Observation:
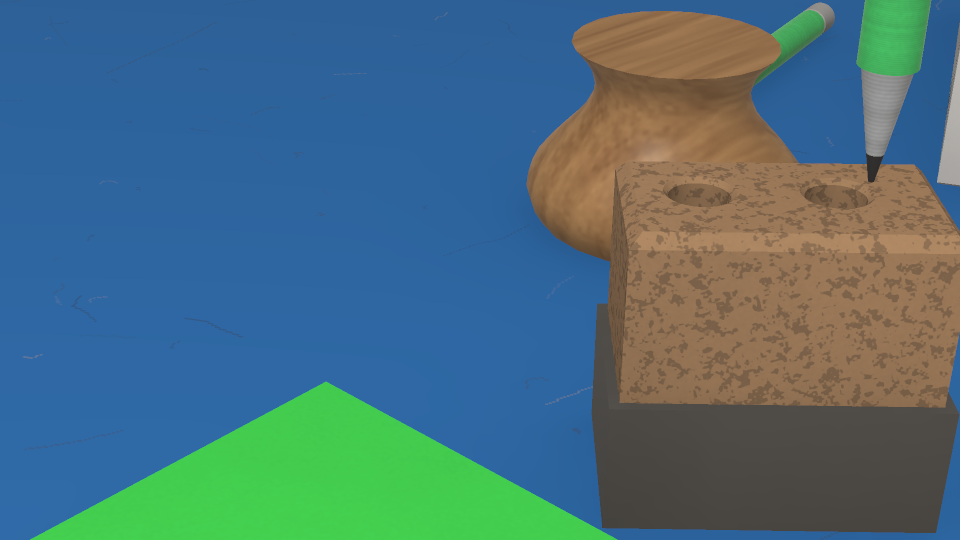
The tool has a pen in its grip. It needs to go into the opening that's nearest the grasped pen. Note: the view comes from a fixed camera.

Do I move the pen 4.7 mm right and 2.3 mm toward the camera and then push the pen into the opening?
Not yet. That move goes the wrong way. Shift the pen 4.7 mm left and 2.3 mm toward the camera. Then push it straight in.
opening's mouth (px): (836, 192)
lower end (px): (870, 181)
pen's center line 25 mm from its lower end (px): (894, 22)
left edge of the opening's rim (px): (805, 189)
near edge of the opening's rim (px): (834, 205)
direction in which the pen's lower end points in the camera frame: [0.00, 0.88, 0.47]
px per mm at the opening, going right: 6.8
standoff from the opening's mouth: 1.6 mm
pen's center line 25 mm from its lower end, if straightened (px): (894, 22)
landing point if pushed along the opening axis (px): (869, 190)
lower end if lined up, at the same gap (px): (838, 183)
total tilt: 0.0°
